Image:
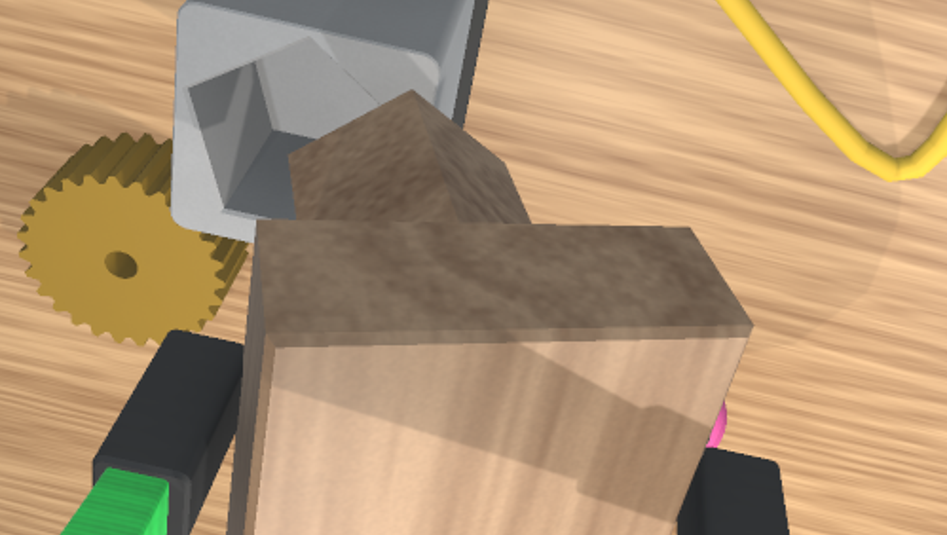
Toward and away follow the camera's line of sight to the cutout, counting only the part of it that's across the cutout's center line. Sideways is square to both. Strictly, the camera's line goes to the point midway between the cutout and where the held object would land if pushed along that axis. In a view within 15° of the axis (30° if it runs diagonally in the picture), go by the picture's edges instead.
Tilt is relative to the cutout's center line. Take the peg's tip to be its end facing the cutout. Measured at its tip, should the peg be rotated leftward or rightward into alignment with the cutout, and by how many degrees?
Rightward, 19°

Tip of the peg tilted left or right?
Left

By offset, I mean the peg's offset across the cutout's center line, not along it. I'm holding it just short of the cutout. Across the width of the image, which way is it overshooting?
To the right.

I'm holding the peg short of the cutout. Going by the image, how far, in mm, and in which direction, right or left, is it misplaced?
18 mm, right

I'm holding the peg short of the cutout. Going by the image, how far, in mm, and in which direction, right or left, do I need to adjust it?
18 mm, left
